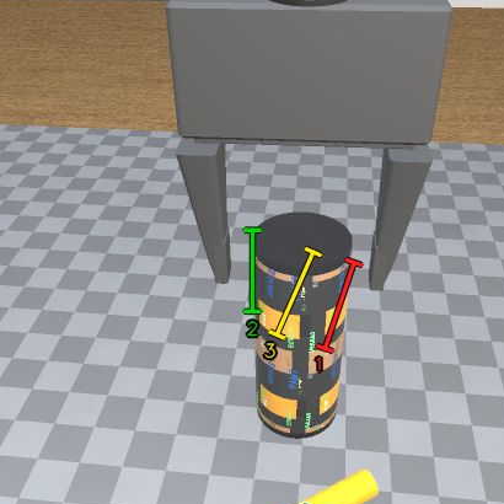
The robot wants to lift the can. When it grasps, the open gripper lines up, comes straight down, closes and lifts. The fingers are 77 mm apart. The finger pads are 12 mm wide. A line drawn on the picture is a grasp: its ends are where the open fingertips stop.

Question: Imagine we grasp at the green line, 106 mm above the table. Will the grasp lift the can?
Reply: No
